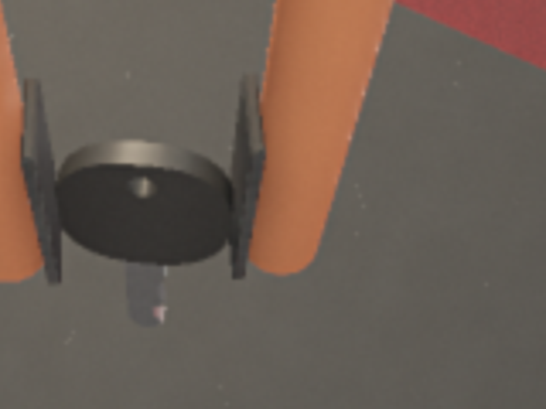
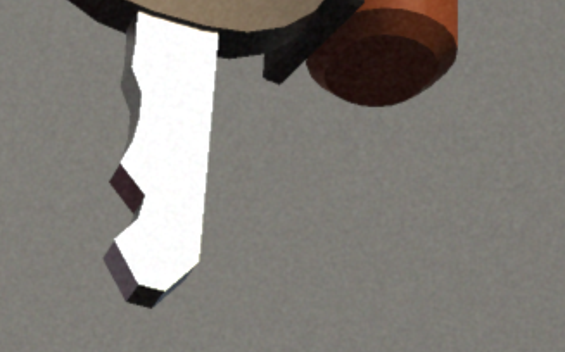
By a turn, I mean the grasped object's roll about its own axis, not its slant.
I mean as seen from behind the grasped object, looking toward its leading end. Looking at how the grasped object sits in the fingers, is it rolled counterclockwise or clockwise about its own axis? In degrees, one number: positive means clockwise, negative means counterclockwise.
9
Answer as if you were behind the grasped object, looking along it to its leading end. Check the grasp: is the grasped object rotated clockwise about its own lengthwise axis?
yes
